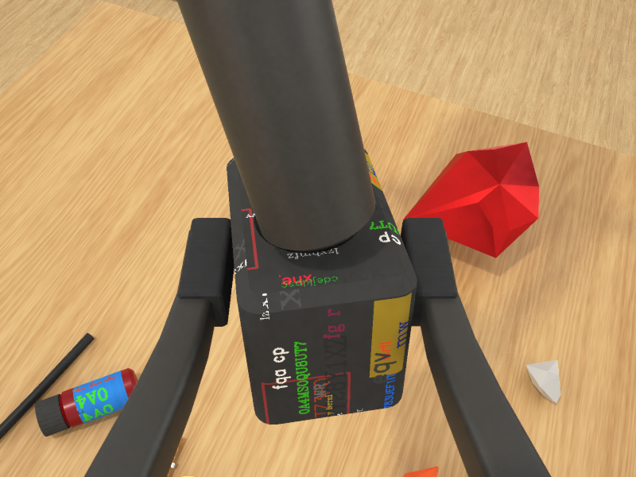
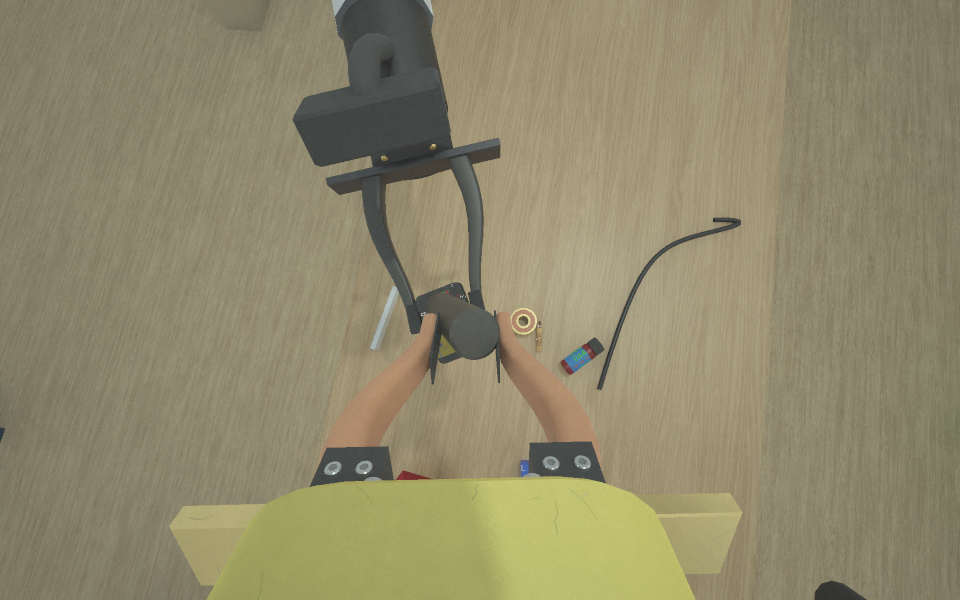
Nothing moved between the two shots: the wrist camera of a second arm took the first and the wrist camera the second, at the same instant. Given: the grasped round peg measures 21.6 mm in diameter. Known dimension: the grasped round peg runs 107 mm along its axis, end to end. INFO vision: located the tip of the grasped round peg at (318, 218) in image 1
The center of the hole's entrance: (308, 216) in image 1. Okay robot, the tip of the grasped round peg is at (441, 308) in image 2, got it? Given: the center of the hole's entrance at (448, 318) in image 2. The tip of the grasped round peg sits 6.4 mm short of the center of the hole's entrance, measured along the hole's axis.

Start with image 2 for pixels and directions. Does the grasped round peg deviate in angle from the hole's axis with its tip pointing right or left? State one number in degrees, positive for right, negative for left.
-13
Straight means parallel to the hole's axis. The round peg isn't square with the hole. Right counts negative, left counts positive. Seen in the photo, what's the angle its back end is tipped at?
-13°
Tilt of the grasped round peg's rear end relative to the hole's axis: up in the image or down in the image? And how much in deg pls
2 degrees down
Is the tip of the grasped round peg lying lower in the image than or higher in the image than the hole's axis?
Higher
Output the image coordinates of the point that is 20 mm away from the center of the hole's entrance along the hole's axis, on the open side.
(445, 322)
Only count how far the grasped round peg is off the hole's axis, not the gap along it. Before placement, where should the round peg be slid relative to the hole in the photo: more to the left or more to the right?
It should be slid more to the right.
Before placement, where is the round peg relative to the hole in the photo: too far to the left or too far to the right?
It's too far to the left.
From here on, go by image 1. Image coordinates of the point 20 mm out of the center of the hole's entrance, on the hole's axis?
(305, 130)
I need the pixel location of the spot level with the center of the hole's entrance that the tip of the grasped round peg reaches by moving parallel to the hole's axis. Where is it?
(319, 244)
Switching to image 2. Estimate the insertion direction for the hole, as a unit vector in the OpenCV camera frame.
[0.00, -0.05, 1.00]
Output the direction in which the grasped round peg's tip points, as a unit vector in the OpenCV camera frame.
[-0.22, -0.08, 0.97]
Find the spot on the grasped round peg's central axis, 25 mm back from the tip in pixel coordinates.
(447, 312)
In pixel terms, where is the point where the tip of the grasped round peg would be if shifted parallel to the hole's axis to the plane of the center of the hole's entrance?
(442, 307)
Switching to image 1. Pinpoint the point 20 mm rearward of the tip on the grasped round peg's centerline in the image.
(290, 121)
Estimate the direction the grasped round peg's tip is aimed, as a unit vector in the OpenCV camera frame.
[0.23, 0.78, 0.58]
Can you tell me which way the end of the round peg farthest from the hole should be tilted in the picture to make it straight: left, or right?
Right
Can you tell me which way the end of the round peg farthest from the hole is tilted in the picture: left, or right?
Left
